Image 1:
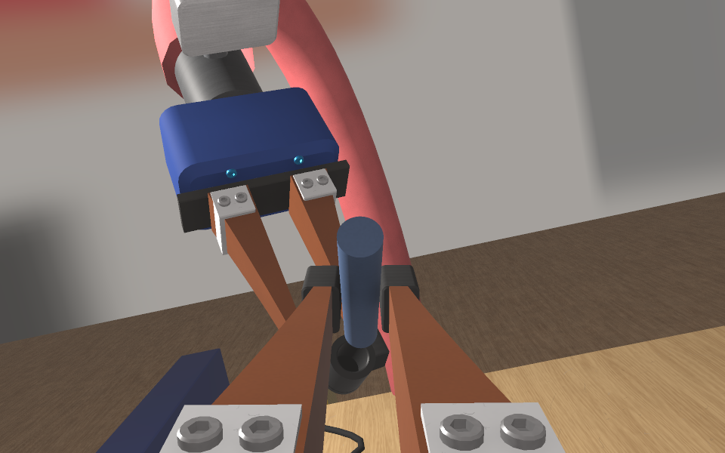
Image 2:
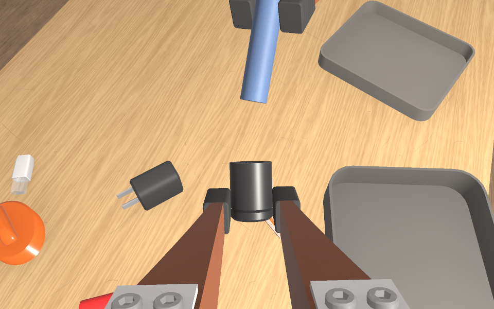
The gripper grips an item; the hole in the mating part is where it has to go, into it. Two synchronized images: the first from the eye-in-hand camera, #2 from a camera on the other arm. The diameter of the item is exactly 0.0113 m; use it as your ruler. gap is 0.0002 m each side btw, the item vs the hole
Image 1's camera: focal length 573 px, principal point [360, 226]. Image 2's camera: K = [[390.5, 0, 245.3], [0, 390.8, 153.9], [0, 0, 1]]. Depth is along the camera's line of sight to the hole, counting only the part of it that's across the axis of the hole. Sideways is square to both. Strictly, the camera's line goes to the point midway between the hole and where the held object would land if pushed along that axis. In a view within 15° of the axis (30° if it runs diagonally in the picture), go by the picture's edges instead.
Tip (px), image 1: [360, 332]
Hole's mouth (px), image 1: [352, 356]
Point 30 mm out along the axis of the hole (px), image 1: [369, 329]
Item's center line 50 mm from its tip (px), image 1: [360, 269]
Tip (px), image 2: [253, 101]
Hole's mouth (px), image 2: [250, 162]
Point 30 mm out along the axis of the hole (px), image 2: [248, 91]
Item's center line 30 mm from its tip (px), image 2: [265, 28]
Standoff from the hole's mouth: 25.5 mm
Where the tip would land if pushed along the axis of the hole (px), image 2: [254, 162]
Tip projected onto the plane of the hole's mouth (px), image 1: [347, 354]

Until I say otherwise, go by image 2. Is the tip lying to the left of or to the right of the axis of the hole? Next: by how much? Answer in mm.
Right, 1.7 mm

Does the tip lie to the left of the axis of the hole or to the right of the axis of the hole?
Right

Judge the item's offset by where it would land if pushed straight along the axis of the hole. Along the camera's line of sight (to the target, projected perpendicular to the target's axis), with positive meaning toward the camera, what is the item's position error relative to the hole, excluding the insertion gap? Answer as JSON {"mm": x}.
{"mm": 1.3}

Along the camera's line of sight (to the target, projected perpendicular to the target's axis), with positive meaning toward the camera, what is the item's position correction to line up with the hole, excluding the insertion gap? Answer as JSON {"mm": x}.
{"mm": -1.3}

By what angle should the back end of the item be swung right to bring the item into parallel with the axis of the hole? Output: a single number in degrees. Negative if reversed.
-11

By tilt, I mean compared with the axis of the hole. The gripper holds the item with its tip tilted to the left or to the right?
The tip is tilted to the left.

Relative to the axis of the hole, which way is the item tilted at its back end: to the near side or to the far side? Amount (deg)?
Near side, 4°
